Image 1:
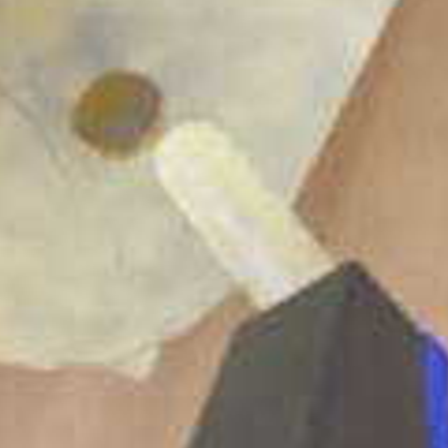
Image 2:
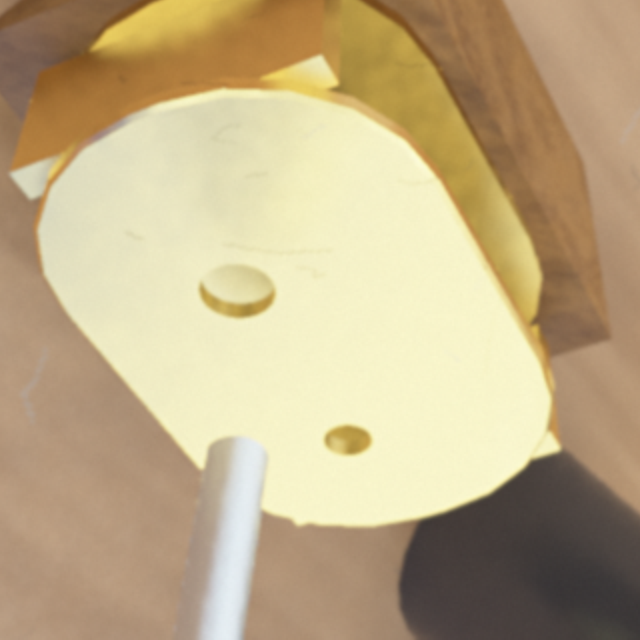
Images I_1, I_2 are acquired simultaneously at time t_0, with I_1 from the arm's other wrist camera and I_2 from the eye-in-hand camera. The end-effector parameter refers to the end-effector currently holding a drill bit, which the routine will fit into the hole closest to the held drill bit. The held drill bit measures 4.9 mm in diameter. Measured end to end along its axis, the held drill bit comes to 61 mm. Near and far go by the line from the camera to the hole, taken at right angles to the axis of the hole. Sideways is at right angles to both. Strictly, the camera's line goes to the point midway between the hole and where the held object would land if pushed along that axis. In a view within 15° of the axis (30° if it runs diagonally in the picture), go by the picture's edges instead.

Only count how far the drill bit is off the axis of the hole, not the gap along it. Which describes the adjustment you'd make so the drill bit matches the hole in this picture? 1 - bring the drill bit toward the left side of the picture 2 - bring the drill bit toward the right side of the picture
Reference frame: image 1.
1
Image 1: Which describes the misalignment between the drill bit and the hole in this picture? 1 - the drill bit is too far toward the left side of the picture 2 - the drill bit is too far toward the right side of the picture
2
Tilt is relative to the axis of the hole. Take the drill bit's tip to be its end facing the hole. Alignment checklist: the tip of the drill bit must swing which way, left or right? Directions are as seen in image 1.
right
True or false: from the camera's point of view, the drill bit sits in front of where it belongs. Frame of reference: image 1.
True
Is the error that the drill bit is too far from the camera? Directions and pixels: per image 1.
No
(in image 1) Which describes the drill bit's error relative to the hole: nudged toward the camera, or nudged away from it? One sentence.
It's nudged toward the camera.
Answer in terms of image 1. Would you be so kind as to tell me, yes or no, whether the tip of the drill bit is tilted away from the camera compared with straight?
No
